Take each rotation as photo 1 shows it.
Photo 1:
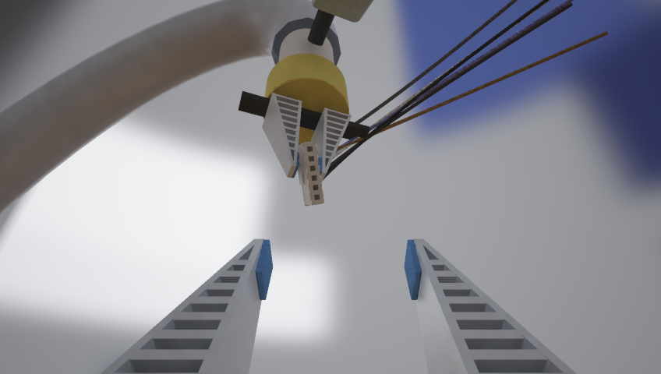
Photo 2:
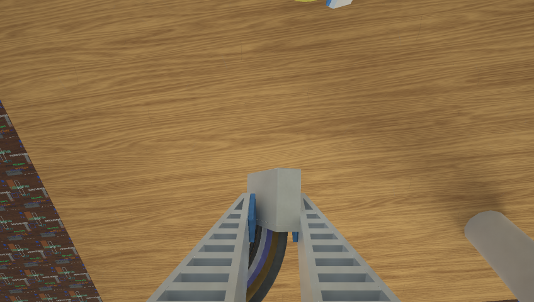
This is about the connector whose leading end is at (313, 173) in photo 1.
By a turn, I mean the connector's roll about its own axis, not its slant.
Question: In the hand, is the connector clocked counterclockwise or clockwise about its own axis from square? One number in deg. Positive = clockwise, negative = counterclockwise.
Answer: -20

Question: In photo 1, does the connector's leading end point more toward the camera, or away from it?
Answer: Toward
